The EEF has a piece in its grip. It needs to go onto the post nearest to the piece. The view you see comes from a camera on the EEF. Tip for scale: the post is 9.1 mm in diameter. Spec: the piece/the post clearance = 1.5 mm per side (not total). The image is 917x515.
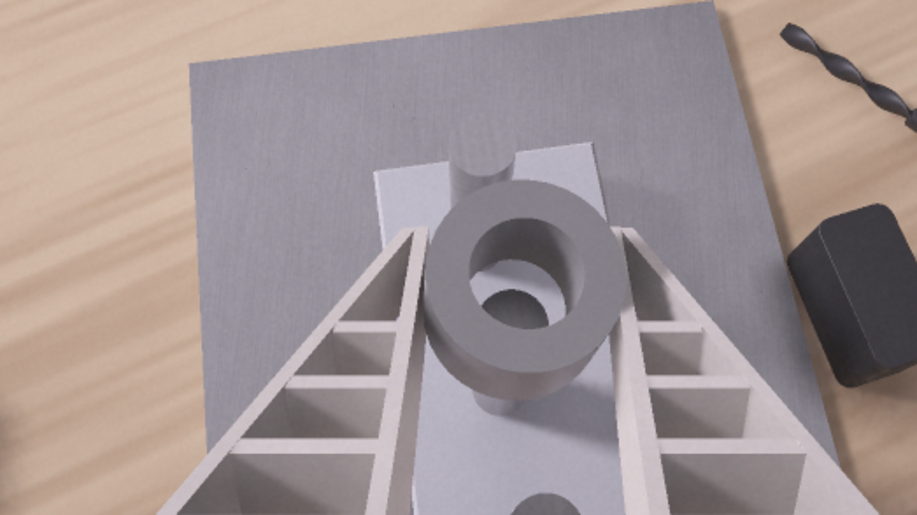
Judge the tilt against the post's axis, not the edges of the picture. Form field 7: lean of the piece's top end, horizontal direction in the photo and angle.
Right, 3°
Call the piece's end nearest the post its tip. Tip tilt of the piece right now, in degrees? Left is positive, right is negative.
+3°
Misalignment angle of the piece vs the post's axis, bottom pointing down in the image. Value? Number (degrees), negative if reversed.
3
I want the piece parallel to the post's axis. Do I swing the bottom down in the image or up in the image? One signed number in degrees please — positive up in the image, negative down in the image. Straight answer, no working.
3
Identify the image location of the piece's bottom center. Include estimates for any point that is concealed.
[513, 309]
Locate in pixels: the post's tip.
[512, 325]
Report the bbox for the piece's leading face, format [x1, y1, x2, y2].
[422, 224, 603, 400]
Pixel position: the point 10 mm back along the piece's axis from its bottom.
[523, 282]
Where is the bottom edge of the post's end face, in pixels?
[512, 362]
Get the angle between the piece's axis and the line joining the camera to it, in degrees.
18
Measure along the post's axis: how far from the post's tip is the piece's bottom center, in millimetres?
Hard to tell when looking along the axis: about 0 to 14 mm. A side view would settle it.
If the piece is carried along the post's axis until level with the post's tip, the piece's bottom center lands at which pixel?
[510, 327]
